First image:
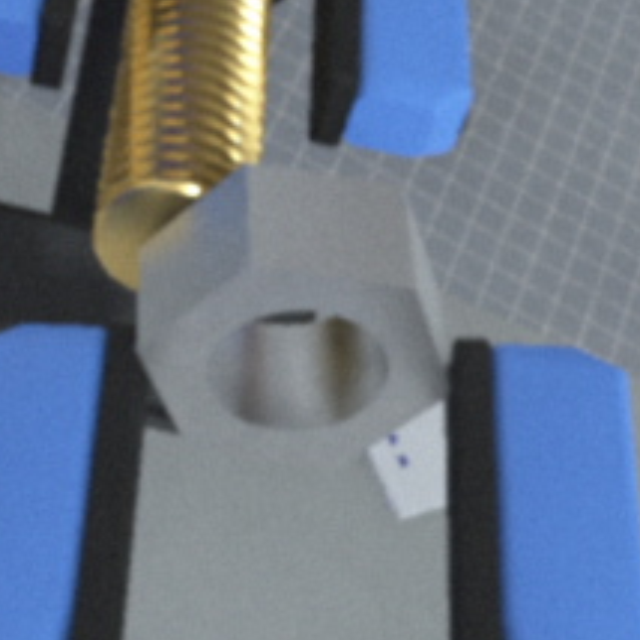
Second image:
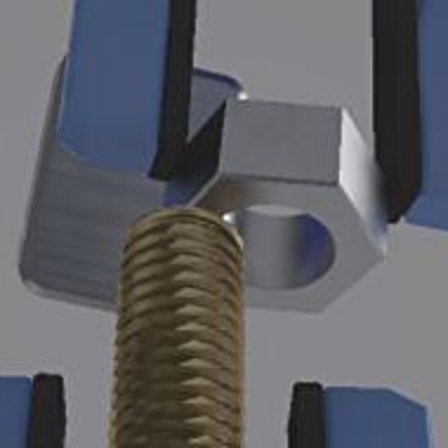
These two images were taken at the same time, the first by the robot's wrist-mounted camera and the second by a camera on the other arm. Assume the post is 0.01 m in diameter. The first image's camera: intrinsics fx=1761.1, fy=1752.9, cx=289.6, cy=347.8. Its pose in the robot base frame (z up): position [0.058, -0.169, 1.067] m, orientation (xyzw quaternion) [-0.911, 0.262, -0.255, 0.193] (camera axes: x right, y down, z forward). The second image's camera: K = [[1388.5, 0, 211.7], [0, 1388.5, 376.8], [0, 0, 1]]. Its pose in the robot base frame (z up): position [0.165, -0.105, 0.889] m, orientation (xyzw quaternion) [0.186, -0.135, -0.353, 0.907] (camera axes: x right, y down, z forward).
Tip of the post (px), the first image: x=172, y=246
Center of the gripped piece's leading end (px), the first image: x=291, y=267
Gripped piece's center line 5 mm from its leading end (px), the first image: x=294, y=328
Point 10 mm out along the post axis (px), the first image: x=158, y=367
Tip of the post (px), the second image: x=183, y=245
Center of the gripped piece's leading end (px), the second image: x=271, y=249
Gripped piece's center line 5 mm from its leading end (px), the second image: x=275, y=204
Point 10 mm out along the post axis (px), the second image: x=185, y=156
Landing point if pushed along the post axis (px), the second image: x=272, y=257
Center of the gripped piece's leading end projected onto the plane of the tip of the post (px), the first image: x=292, y=257

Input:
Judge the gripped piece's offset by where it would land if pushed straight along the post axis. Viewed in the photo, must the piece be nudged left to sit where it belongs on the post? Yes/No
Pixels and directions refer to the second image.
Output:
Yes

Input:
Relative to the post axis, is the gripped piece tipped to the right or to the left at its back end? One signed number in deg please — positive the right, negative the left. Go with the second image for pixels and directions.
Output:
4

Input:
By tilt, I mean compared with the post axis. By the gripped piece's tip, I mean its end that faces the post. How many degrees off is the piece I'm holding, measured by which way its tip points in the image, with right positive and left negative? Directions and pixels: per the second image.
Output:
-4°

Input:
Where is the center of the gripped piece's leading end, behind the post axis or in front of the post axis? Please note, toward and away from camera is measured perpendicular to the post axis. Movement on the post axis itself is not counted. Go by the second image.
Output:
Behind
